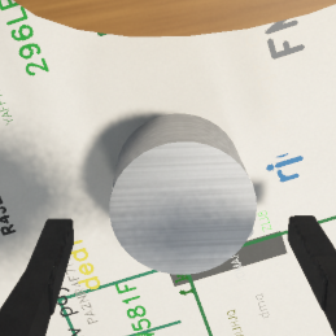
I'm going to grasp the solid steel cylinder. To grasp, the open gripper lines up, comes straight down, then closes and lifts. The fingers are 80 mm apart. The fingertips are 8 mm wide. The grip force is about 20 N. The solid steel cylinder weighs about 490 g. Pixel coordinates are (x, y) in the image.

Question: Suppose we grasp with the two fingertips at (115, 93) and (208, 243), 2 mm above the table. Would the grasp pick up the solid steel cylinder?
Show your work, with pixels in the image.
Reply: Way in: clear.
The fingers overlap it by 25 mm from their tips.
Width at the pads: 53 mm
Once gripped, the pads press on it head-on.
Weight: about 490 g
Center of mass: (180, 189), 5 mm horizontally from the middle of where it's gripped
The pads can hold that.
Answer: Yes
